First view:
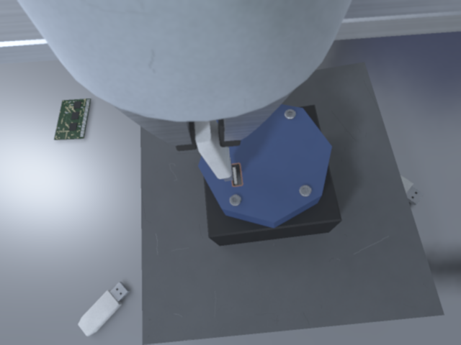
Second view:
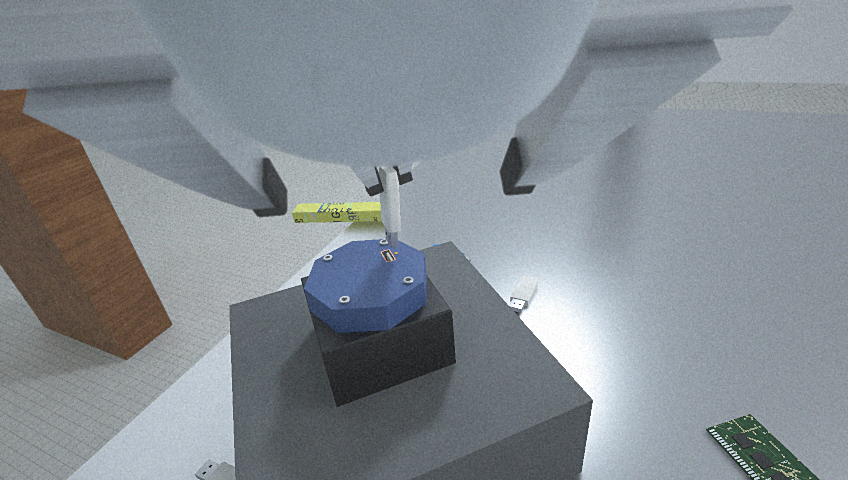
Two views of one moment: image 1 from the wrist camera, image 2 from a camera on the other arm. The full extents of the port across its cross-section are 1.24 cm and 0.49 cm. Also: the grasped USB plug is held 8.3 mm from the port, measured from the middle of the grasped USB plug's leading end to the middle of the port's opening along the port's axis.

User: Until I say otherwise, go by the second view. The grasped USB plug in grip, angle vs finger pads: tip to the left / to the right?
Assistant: left

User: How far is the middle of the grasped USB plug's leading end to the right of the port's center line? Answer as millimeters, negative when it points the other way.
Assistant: 3.5

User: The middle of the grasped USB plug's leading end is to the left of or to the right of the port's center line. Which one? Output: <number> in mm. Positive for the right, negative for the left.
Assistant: 3.5

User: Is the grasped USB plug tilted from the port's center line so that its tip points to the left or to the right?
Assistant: left

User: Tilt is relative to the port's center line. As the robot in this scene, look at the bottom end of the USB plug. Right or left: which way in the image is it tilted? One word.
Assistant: left

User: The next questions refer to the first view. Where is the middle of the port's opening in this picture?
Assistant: (236, 174)

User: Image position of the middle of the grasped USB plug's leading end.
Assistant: (228, 170)

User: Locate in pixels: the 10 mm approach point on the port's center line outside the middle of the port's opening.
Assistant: (234, 168)

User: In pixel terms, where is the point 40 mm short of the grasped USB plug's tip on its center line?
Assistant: (208, 135)

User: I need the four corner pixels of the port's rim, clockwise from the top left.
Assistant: (230, 164), (239, 163), (242, 184), (233, 186)

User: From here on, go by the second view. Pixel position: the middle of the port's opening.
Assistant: (388, 255)

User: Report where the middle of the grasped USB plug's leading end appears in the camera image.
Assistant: (391, 242)

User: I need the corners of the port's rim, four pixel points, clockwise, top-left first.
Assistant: (381, 251), (388, 249), (394, 259), (387, 261)

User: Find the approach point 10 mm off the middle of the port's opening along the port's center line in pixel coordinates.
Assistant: (385, 242)

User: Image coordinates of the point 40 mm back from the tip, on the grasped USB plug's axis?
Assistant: (388, 182)

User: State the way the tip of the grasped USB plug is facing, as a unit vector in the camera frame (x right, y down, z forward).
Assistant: [0.01, 0.85, 0.52]

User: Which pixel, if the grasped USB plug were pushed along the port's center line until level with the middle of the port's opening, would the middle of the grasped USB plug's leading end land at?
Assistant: (393, 254)

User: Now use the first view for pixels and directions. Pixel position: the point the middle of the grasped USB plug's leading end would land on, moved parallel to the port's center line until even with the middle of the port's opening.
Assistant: (229, 175)
